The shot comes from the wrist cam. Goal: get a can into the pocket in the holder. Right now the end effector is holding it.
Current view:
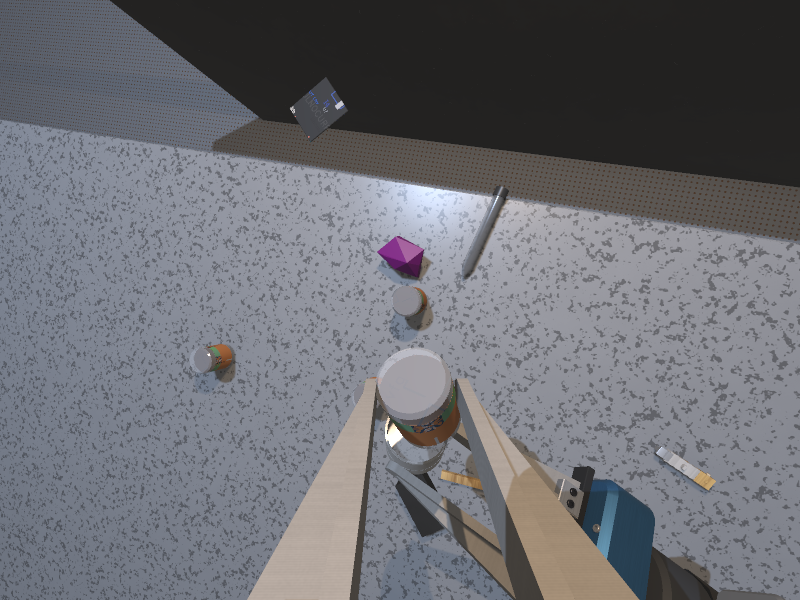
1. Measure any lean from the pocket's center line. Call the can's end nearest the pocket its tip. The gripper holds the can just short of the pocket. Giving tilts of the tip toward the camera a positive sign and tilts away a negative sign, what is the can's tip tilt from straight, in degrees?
-3°
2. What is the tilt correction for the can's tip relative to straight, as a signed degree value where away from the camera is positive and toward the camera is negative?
-3°
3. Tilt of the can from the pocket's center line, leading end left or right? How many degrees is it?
Right, 13 degrees
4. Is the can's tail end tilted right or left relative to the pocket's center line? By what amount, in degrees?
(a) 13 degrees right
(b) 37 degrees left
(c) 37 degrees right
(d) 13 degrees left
d
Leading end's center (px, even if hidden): [429, 416]
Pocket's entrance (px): [416, 431]
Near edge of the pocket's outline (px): [411, 461]
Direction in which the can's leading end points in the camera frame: [0.23, 0.59, 0.77]
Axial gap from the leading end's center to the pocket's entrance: 29.4 mm
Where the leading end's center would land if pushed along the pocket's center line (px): [425, 435]
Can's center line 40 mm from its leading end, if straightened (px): [435, 383]
